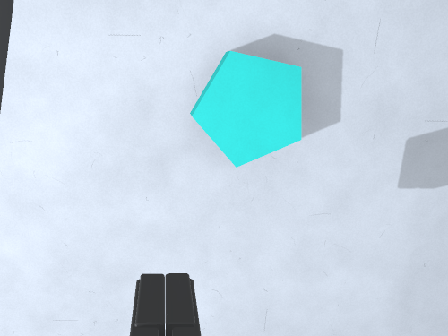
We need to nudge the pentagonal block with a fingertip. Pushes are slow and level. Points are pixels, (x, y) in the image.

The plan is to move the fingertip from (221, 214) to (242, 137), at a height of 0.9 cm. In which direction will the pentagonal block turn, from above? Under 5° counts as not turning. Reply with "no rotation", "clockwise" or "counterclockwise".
no rotation
